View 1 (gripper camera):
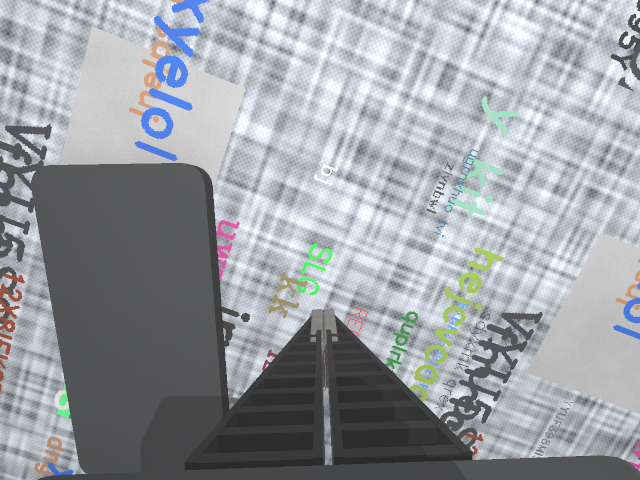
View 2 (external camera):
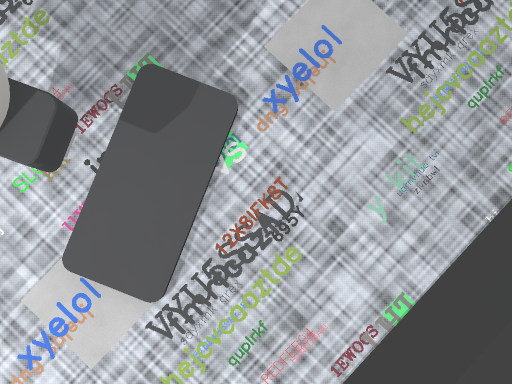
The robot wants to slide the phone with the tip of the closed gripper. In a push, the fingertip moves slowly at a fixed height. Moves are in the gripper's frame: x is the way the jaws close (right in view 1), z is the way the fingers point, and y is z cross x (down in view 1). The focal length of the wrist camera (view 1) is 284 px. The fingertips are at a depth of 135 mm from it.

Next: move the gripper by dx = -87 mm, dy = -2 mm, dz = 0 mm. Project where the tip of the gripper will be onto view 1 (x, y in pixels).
[140, 330]

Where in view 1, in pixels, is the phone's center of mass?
[142, 330]

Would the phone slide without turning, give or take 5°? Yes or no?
Yes
